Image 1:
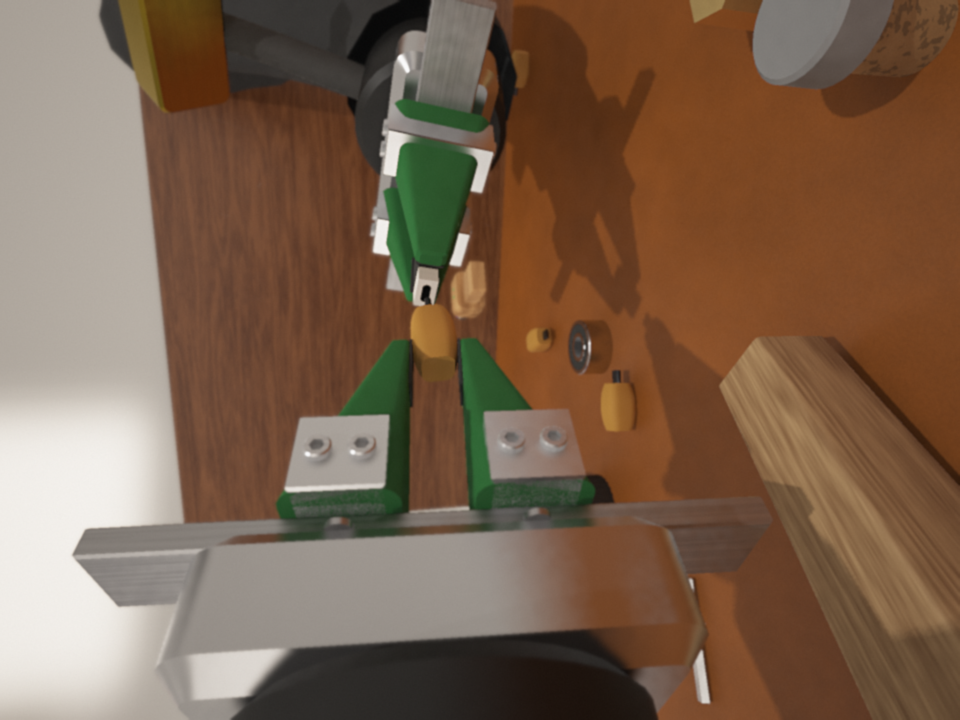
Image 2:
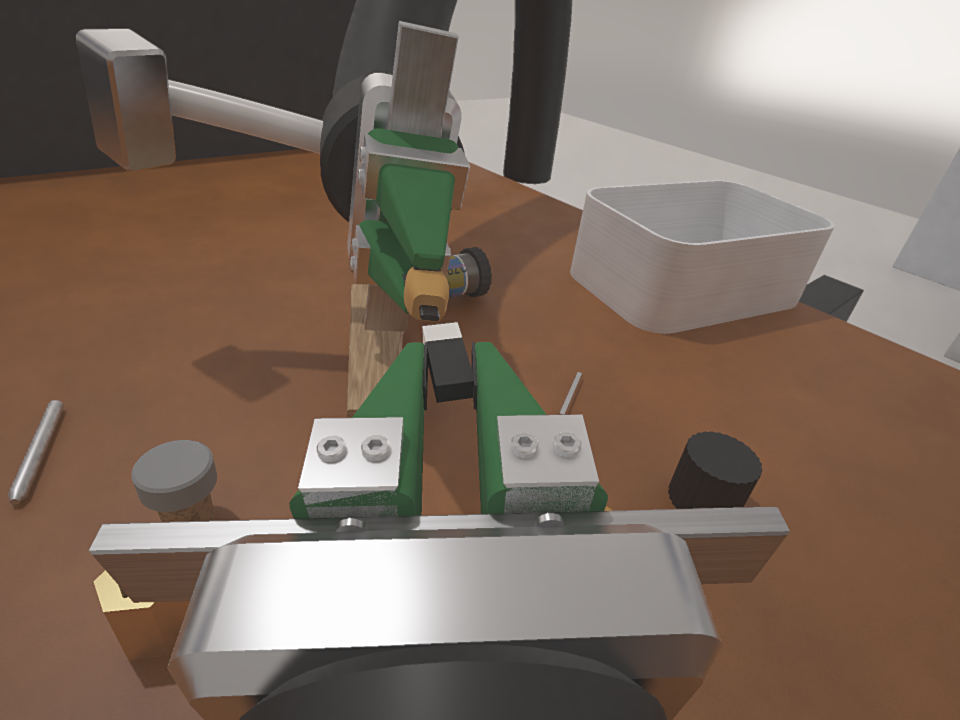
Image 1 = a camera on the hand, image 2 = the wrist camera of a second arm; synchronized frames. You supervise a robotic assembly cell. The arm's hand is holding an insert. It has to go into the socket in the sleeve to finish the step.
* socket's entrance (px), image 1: (425, 293)
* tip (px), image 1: (427, 304)
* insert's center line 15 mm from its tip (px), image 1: (433, 340)
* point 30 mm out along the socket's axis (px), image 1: (426, 359)
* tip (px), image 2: (430, 317)
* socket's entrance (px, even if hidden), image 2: (440, 332)
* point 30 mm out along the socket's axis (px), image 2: (425, 274)
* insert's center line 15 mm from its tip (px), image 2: (426, 293)
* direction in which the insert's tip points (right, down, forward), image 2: [0.15, 0.57, -0.81]
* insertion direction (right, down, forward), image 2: [0.22, 0.66, -0.72]
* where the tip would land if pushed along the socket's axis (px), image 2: (434, 334)
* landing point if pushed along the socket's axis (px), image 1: (427, 289)
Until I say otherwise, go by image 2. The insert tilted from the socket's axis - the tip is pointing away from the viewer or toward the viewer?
toward
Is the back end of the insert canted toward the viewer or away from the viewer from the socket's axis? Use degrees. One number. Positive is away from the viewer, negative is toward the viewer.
7
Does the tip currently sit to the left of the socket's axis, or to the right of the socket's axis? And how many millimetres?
1.7 mm left
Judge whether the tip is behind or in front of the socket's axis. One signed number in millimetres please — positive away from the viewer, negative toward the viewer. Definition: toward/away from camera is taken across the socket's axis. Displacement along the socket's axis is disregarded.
0.0
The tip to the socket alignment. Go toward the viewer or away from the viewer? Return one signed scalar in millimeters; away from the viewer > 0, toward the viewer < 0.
0.0
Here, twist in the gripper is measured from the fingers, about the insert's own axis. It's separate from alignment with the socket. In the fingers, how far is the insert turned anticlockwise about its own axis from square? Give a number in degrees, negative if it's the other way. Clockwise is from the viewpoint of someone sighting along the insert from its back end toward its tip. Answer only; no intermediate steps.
0
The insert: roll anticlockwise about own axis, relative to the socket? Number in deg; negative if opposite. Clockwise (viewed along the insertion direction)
11
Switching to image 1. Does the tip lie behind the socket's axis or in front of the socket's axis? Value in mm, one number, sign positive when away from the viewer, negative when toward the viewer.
-1.6
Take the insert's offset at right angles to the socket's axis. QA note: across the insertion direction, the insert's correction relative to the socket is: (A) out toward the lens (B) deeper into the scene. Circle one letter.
B
